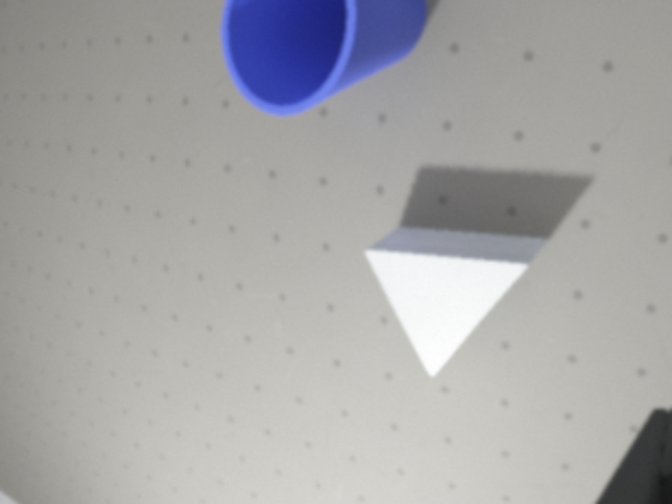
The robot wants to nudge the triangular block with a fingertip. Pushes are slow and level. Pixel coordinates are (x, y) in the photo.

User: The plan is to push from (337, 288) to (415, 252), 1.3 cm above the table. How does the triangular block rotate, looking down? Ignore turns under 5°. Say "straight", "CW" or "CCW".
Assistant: CW
